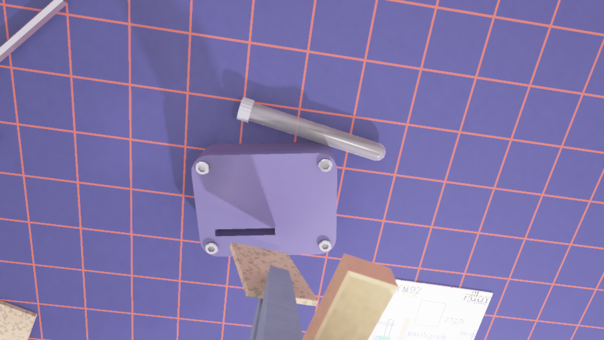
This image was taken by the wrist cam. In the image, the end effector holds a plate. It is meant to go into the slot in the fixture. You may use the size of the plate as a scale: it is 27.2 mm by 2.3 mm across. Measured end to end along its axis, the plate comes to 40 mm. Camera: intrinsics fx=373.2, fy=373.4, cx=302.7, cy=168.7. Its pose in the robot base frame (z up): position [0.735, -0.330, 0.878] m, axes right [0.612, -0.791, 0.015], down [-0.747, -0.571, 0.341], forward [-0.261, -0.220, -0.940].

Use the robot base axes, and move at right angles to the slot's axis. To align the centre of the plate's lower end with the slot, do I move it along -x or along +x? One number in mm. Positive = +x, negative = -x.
-2
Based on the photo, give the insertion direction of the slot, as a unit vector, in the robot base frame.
[0.00, 0.00, -1.00]
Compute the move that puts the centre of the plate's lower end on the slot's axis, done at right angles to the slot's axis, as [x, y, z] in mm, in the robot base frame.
[-2.5, 7.8, 0.0]
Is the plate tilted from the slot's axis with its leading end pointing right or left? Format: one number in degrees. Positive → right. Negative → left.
-16
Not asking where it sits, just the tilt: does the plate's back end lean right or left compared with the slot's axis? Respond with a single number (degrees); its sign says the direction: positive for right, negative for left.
+16
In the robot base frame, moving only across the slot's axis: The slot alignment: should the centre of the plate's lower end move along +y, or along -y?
+y
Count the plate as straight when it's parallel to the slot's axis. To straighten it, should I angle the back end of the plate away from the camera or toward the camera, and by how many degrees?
Away from the camera, 10 degrees
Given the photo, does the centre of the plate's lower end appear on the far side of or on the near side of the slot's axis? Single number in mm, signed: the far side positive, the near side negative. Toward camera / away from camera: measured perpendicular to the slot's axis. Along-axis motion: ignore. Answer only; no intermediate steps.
+1
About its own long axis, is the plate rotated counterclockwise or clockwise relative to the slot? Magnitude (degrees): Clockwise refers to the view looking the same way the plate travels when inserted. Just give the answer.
clockwise, 22°
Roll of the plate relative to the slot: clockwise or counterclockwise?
clockwise
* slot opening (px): (245, 232)
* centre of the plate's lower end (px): (259, 249)
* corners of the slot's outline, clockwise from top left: (214, 229), (274, 228), (275, 235), (215, 236)
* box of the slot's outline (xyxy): [214, 228, 275, 236]
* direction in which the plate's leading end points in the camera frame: [-0.32, -0.23, 0.92]
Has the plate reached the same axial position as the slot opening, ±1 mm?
no
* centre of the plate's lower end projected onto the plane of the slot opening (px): (261, 237)
